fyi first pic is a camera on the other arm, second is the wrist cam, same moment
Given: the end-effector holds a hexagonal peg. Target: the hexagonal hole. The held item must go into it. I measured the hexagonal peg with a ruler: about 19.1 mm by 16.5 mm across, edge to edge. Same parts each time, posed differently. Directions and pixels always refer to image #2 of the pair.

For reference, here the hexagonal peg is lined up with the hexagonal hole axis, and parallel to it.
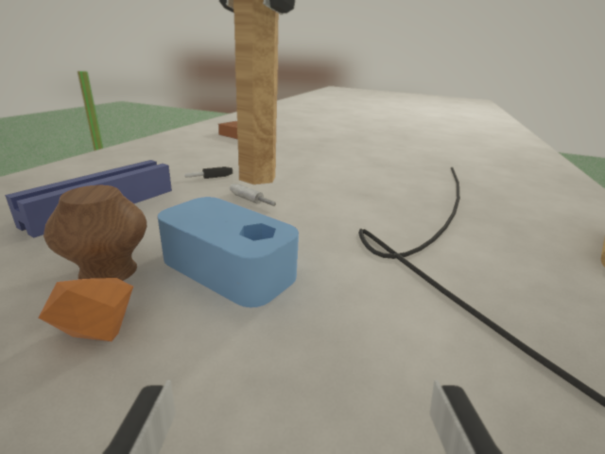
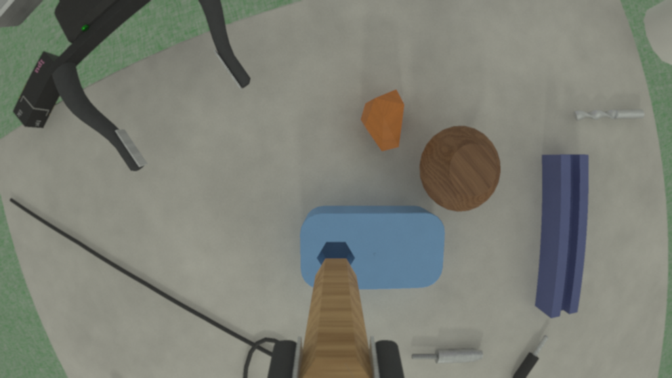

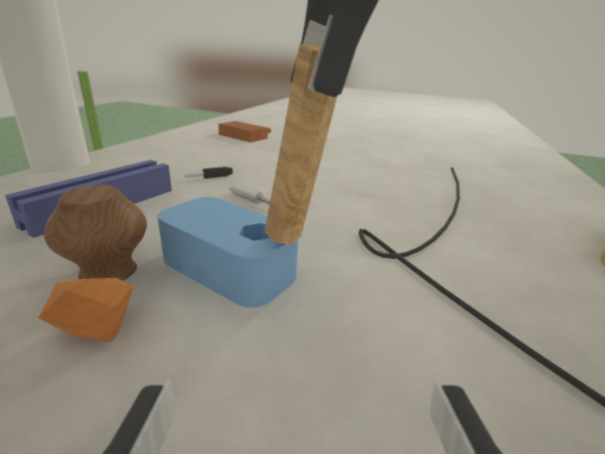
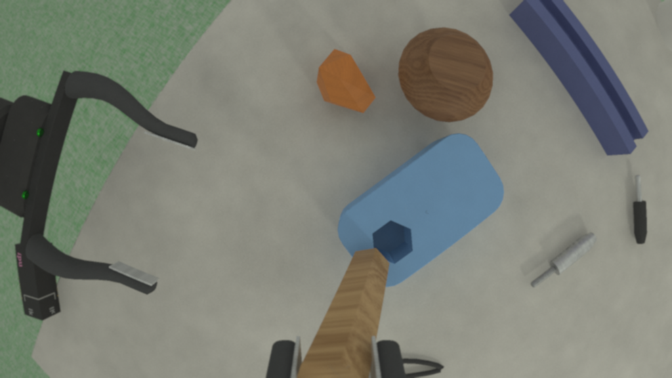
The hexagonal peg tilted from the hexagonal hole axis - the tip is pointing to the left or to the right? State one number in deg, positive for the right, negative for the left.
9.2

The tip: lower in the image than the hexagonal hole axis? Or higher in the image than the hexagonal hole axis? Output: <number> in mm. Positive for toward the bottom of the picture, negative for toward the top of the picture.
10.6

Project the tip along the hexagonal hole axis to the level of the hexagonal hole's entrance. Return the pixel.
[368, 264]

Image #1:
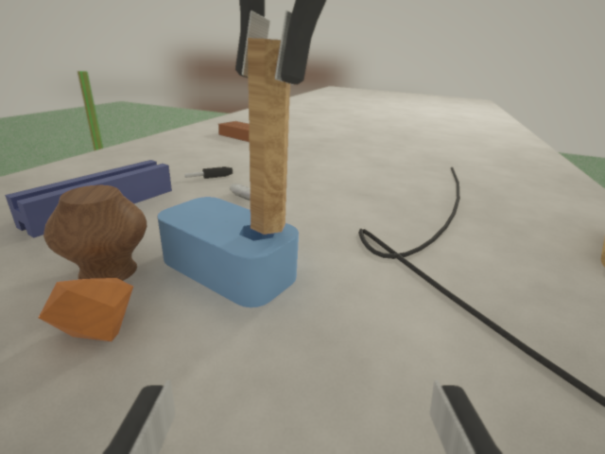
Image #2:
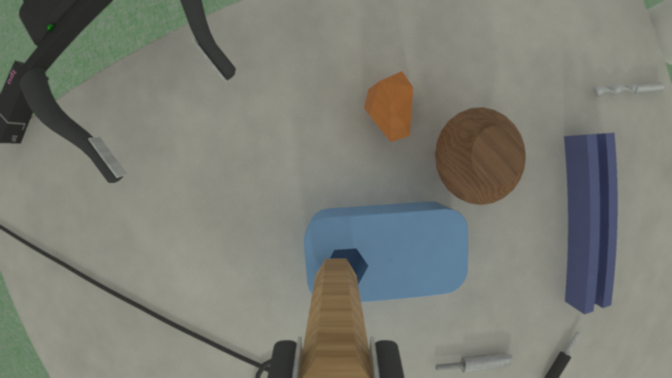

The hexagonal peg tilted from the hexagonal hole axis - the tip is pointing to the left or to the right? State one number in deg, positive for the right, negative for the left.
0.0

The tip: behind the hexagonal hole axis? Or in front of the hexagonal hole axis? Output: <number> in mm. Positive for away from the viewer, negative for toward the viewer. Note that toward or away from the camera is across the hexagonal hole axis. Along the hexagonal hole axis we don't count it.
2.4

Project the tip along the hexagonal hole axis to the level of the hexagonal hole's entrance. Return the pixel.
[335, 272]

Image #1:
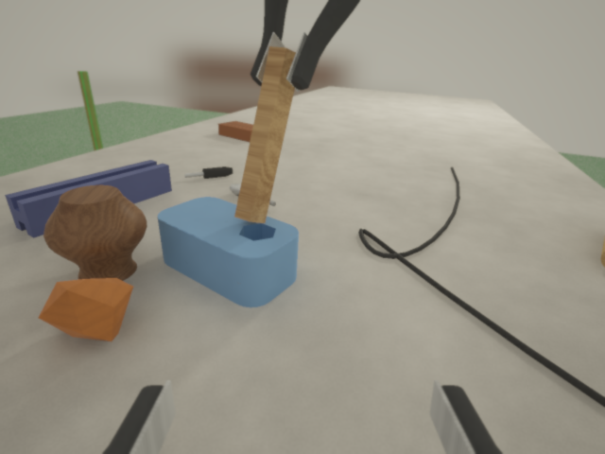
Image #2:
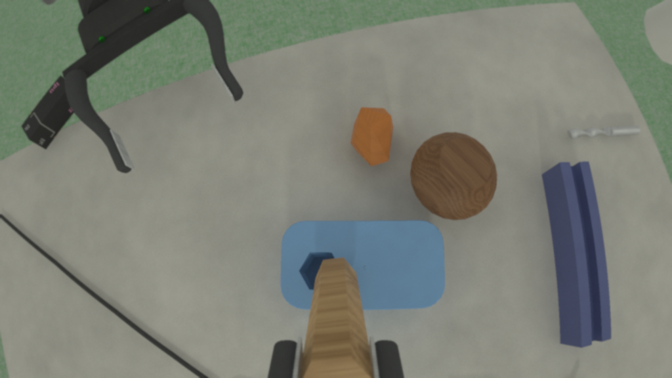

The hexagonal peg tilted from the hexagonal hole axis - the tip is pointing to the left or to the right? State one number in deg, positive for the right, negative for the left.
-1.6

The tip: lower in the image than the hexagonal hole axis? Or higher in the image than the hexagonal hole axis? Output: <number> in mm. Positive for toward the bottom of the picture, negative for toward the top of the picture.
2.2

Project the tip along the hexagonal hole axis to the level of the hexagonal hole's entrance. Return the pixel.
[336, 275]

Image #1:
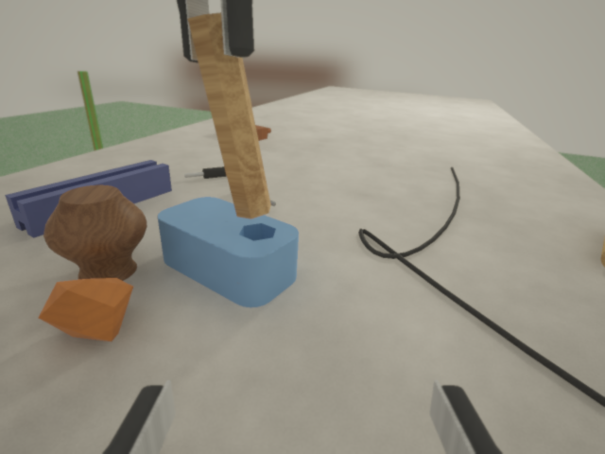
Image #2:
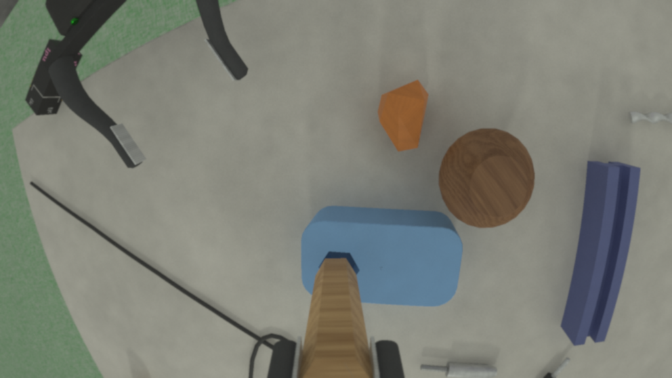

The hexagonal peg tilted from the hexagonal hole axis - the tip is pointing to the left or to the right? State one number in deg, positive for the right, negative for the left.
-6.1

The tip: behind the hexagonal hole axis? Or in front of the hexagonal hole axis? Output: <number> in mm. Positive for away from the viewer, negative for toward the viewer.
-2.3

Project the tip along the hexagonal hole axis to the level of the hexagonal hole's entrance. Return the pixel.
[339, 264]
